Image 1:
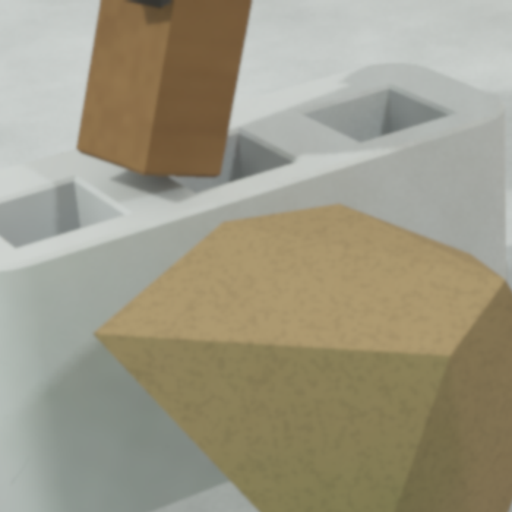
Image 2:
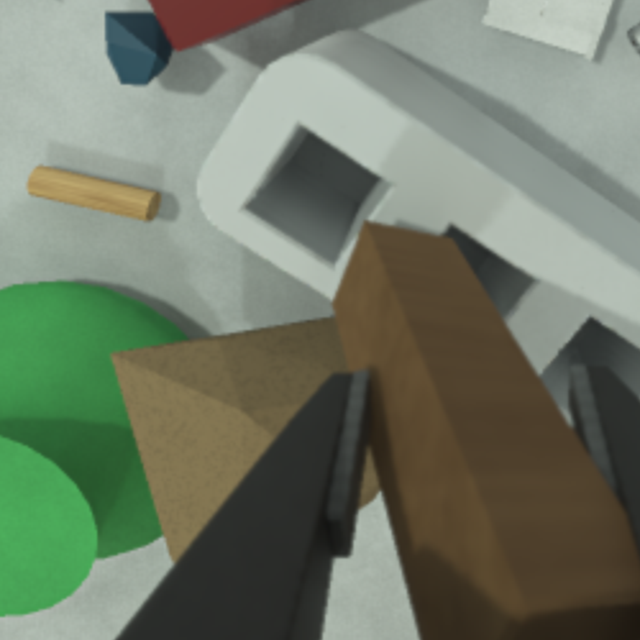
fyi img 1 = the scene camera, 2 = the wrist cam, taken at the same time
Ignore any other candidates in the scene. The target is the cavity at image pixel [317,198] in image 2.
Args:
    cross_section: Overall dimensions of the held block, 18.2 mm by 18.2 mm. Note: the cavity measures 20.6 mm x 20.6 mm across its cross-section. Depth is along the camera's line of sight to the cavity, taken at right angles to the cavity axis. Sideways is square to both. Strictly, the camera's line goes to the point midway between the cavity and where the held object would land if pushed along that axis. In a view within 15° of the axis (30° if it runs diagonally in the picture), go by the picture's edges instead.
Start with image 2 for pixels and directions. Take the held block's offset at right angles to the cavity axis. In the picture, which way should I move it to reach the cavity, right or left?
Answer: left
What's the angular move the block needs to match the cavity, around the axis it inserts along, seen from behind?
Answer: 13 degrees clockwise
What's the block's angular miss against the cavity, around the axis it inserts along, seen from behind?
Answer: 13 degrees counterclockwise
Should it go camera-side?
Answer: Yes.
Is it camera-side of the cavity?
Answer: No.
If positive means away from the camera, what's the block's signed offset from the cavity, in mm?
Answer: +6 mm
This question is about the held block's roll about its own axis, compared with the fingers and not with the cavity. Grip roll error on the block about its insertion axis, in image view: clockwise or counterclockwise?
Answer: clockwise
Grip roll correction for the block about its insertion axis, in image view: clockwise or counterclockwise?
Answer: counterclockwise
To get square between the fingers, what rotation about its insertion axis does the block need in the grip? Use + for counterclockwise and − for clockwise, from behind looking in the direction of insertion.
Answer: 25°
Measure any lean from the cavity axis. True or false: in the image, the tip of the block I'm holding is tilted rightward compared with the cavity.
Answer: False
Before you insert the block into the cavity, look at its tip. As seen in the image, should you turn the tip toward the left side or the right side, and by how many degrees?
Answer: The right side, 21 degrees
